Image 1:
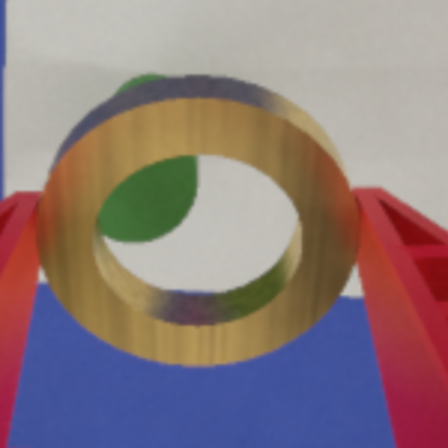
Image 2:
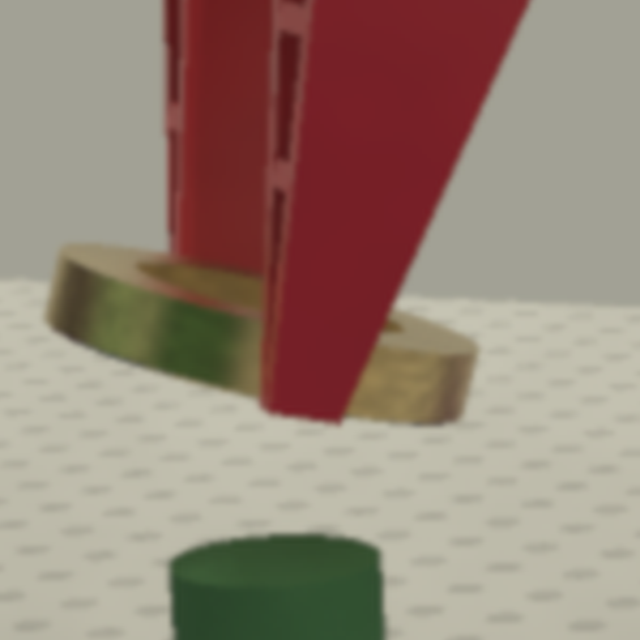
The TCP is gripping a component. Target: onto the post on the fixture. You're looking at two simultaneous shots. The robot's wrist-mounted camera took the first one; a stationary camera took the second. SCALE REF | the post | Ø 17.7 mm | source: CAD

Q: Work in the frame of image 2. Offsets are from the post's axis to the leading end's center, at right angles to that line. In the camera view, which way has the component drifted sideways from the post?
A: To the left
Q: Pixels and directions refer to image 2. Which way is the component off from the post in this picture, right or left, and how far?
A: Left, 0.9 mm
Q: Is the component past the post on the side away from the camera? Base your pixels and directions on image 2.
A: Yes
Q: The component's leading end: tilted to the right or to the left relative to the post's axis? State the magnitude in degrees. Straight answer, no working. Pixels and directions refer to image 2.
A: 17° left
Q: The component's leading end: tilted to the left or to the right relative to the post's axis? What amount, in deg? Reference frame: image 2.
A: 17° left
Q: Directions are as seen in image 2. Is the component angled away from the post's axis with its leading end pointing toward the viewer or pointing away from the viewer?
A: toward
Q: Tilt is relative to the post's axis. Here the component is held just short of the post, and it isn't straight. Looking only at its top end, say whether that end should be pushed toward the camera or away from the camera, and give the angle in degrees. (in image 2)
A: Toward the camera, 3°
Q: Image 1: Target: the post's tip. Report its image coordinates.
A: (132, 180)
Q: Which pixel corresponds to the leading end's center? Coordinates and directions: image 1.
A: (197, 216)
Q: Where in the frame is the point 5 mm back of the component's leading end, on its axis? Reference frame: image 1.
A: (197, 240)
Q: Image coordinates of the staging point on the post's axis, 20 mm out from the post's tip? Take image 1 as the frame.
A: (117, 223)
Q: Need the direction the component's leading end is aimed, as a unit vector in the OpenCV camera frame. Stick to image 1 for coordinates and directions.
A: [0.01, -0.45, 0.89]
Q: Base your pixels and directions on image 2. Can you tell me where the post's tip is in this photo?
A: (274, 559)
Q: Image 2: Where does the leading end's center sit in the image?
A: (253, 368)
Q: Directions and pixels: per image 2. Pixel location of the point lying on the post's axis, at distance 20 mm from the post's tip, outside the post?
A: (261, 320)
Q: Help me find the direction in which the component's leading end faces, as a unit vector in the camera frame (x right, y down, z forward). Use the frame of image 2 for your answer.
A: [-0.23, 0.96, 0.15]
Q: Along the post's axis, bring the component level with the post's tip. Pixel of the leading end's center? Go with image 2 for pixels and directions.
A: (262, 534)
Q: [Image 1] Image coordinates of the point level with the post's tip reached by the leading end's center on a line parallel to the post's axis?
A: (198, 186)
